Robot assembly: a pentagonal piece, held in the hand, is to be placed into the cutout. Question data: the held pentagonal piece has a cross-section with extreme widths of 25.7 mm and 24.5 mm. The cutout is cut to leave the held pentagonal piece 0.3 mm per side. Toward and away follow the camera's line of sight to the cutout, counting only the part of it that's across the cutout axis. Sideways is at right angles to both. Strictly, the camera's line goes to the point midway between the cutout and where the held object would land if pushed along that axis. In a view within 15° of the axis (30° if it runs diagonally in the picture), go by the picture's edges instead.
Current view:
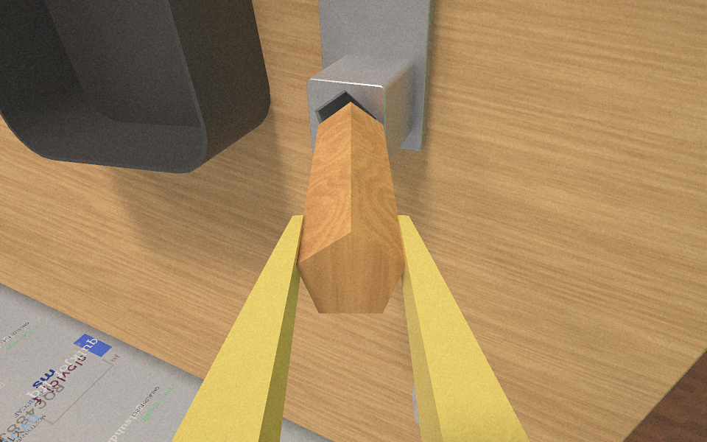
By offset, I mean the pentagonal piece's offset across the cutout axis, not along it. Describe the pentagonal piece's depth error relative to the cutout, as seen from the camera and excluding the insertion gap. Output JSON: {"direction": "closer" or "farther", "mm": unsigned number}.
{"direction": "closer", "mm": 4}
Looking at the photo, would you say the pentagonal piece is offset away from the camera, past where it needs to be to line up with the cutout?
No
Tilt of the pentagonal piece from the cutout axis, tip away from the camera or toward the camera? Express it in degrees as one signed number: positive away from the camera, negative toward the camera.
+17.7
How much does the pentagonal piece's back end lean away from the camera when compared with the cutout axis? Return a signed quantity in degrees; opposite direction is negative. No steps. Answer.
-17.7
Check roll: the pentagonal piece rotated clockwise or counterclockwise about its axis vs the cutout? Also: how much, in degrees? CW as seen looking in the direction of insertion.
1.4 deg clockwise
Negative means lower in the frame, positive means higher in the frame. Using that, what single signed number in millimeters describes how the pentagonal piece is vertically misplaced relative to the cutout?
-4 mm
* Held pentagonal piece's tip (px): [350, 134]
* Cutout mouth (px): [345, 125]
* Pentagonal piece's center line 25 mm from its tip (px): [350, 161]
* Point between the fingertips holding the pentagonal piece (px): [350, 225]
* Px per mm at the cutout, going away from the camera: 2.0
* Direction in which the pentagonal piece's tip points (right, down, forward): [0.00, -0.54, 0.84]
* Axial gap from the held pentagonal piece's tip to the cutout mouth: 8 mm
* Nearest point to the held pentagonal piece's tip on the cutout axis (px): [338, 132]
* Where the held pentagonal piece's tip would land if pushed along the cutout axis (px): [358, 127]
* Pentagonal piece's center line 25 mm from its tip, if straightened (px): [323, 161]
